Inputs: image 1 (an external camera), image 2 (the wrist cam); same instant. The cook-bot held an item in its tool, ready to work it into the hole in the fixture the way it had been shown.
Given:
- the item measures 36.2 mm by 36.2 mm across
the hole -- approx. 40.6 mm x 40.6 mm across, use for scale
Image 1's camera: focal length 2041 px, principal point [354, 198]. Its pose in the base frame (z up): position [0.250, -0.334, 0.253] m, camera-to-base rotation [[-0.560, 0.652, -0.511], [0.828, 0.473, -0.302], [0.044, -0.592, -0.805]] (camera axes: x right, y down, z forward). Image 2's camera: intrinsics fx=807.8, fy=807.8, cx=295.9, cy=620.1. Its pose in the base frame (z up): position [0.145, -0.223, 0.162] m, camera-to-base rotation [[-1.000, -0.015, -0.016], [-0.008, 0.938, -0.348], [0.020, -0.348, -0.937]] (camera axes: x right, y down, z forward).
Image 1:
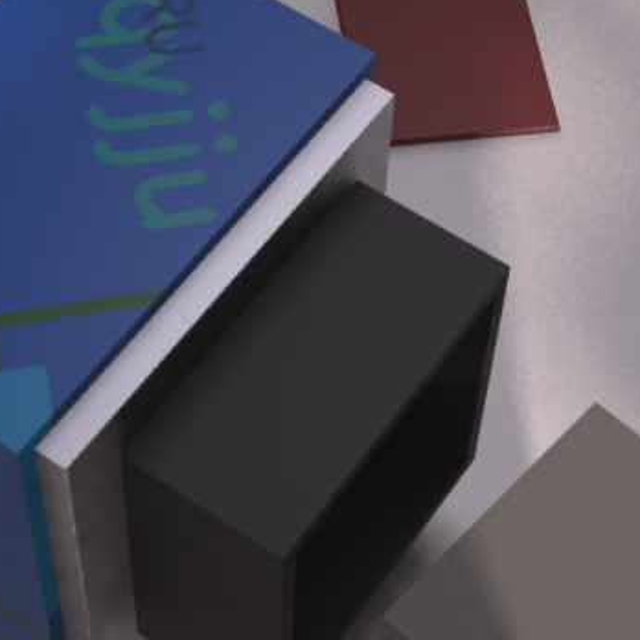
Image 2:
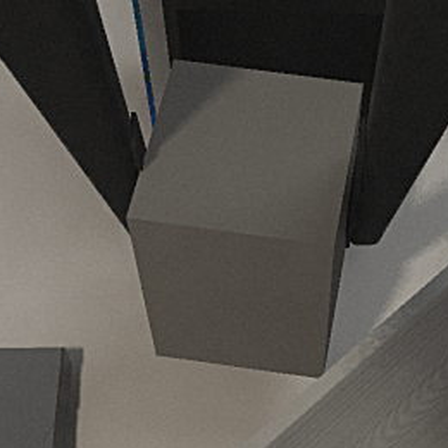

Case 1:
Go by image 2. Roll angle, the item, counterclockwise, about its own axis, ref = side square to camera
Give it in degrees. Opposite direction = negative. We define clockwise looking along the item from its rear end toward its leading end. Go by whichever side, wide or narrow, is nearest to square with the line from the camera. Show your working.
Across its leading end, its midline runs from [184, 145] to [354, 168]
Square to the camera, that would run from [184, 129] to [351, 182]
So it's rolled about 12° counterclockwise
=> 12
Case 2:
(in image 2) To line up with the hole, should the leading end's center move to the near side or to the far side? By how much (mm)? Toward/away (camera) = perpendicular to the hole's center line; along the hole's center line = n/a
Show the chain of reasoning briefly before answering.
Image 2: leading end at [269, 156], hole at [281, 110]
Image 1: leading end at [477, 578], hole at [390, 503]
Let g be the gap along the axis, d the offset away from image 2's camera, and s the offset to the right in image 2
s ≈ -2.3 mm
In image 2 it looks 8.2 mm out along the axis: 0.61 g + 0.79 d + 0.01 s = 8.2
In image 1 it looks 13.1 mm out along the axis: 0.98 g + 0.19 d + 0.1 s = 13.1
Solving: g = 13.6 mm, d = -0.1 mm
=> Far side, 0.1 mm
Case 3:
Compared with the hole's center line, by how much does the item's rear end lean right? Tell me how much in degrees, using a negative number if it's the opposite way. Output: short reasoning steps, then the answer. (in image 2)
Leading end at [269, 156]
30 mm back along its center line: [244, 267]
If it were straight, that would be at [266, 269]
The difference has a component of 22.1 px left
At about 5.08 px/mm, that's 22.1 / 5.08 = 4.4 mm
Its rear end leans asin(4.4 / 30) = 8° that way, so its leading end points right
=> -8
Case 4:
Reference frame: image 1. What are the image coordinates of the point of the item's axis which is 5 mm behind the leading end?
[510, 605]
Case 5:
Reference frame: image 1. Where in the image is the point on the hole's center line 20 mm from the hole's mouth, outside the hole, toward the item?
[533, 592]
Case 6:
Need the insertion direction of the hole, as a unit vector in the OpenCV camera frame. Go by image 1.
[-0.83, -0.47, 0.30]
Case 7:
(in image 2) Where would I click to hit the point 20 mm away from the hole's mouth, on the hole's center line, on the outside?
[279, 180]
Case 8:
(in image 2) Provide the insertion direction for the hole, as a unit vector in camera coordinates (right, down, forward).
[0.01, -0.94, 0.35]
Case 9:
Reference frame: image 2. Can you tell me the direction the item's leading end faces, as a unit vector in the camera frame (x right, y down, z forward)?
[0.15, -0.93, 0.35]
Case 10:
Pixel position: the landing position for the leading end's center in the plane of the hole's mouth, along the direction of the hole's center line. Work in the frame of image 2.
[270, 109]
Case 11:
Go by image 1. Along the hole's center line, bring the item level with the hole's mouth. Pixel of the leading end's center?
[379, 517]
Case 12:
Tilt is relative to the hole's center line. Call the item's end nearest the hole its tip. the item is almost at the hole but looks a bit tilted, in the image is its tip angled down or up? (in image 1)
its tip is angled up.
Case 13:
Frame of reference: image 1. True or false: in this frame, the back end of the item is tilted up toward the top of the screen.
False
